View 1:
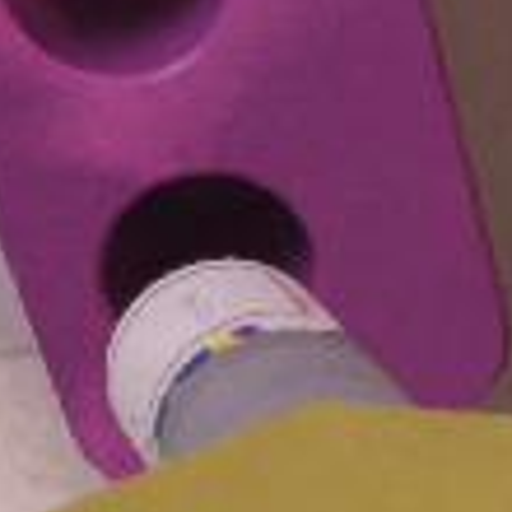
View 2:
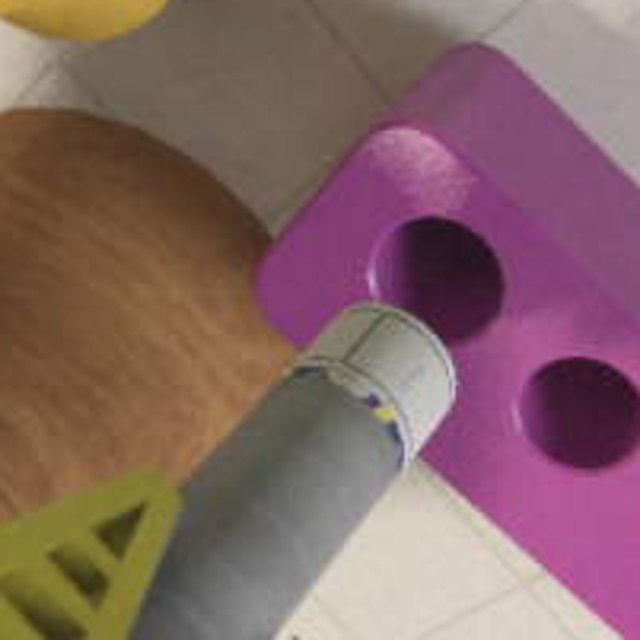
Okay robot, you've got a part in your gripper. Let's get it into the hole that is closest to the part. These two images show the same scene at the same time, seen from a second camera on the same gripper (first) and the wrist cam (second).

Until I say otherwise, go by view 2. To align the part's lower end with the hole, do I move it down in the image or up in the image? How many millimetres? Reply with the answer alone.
0.3 mm up
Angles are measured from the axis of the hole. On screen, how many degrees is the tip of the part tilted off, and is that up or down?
7°, up
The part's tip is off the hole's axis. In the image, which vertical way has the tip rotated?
Up
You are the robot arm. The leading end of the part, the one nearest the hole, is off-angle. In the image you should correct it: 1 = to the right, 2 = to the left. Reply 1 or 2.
2
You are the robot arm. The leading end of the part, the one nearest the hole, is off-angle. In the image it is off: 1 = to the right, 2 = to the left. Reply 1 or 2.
1
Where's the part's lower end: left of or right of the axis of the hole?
right
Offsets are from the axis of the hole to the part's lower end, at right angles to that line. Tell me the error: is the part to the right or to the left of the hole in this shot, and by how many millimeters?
To the right, 1.1 millimeters
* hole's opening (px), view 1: (212, 275)
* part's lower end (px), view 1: (220, 364)
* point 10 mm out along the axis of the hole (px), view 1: (219, 314)
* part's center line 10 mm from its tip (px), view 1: (256, 409)
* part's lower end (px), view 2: (392, 364)
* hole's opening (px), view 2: (436, 282)
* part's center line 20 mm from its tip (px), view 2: (313, 457)
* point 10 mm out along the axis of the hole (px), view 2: (415, 313)
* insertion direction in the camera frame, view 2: [0.27, -0.57, 0.78]
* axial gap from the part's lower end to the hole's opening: 23.8 mm
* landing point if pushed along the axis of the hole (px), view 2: (443, 285)
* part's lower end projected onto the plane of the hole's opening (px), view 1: (204, 266)
